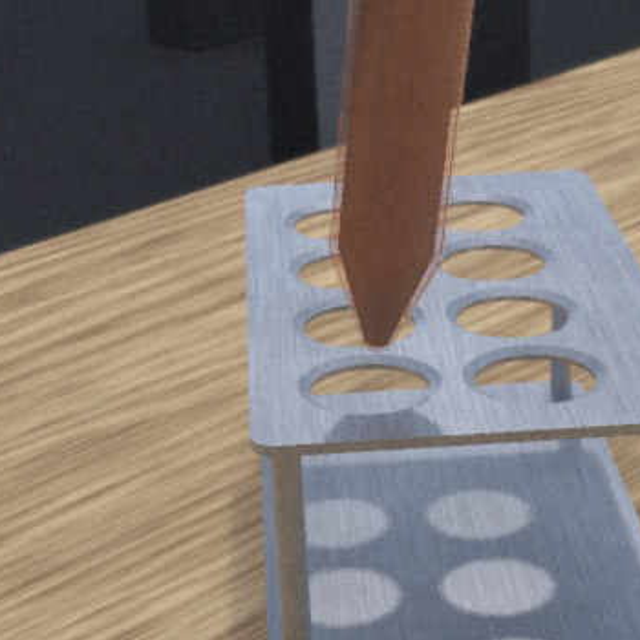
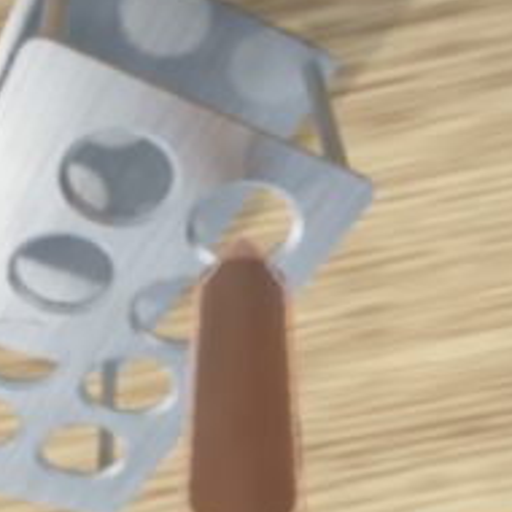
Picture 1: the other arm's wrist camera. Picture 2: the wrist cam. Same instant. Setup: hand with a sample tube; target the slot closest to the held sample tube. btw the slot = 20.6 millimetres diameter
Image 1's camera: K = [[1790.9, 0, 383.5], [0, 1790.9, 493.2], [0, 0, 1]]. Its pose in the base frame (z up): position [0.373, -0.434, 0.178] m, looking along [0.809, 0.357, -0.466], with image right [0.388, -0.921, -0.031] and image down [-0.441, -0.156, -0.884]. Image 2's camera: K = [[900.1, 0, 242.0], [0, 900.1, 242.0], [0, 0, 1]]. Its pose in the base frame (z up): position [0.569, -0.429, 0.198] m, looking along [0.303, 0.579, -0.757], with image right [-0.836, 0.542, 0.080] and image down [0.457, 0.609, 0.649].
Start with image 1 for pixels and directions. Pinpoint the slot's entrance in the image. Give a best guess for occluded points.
(369, 383)

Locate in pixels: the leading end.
(376, 346)

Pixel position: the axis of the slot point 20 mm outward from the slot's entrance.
(365, 271)

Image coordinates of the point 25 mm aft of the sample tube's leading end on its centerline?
(390, 205)

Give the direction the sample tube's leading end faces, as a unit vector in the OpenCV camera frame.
[-0.09, 0.86, 0.50]

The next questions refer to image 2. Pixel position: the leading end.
(242, 246)

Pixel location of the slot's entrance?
(244, 227)

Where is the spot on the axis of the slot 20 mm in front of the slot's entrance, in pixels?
(252, 294)

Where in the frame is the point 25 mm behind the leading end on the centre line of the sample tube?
(242, 325)

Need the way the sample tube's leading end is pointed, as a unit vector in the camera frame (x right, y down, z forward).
[0.00, -0.57, 0.82]

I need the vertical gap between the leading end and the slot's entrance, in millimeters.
6.8

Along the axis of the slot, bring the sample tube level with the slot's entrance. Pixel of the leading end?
(239, 225)

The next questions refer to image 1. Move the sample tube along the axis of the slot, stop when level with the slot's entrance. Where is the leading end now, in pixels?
(377, 383)

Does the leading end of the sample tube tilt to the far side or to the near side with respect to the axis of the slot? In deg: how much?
3 degrees to the far side

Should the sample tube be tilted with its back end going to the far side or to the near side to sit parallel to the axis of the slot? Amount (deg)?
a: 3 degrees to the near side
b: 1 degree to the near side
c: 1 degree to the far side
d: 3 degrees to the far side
d

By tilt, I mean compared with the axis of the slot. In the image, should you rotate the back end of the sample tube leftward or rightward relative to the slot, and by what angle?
Leftward, 7°

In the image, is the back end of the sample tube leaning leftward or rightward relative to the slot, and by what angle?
Rightward, 7°

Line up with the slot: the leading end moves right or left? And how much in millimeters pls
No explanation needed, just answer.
1.3 mm left

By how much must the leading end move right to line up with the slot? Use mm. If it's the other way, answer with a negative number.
-1.3
